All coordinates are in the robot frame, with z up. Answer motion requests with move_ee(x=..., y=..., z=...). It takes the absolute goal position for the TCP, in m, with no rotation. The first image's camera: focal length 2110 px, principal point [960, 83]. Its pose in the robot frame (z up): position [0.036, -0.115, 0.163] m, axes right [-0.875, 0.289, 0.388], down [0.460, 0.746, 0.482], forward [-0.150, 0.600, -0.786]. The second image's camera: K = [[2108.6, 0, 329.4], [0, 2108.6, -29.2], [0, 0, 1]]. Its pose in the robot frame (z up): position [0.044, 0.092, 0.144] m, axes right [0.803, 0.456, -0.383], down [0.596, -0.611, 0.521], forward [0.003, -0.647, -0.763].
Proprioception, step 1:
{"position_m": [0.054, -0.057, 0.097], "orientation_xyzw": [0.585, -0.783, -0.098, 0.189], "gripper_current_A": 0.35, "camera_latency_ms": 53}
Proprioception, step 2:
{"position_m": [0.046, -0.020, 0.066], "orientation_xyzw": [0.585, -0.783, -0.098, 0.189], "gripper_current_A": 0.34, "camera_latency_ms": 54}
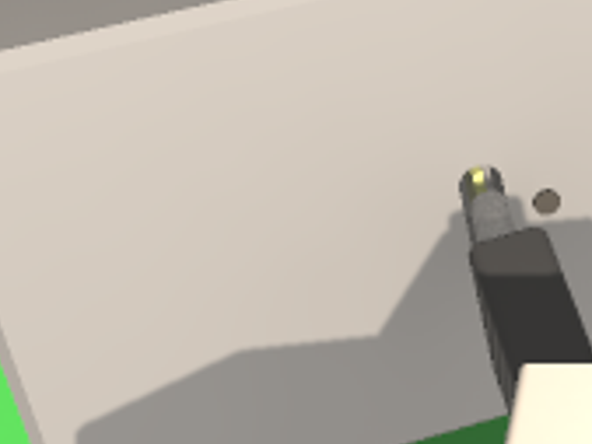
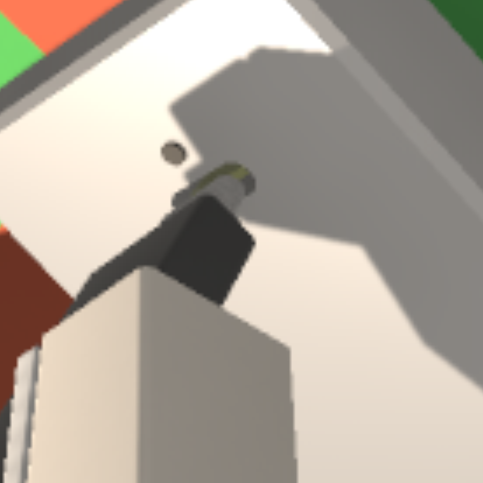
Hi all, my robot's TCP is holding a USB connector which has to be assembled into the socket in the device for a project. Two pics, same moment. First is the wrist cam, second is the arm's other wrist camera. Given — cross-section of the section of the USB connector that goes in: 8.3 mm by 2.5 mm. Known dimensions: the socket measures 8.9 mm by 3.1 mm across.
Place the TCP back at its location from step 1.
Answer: move_ee(x=0.054, y=-0.057, z=0.097)
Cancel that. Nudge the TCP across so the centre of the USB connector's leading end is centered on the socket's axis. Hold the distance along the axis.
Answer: move_ee(x=0.046, y=-0.020, z=0.066)
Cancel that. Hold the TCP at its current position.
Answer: move_ee(x=0.046, y=-0.020, z=0.066)
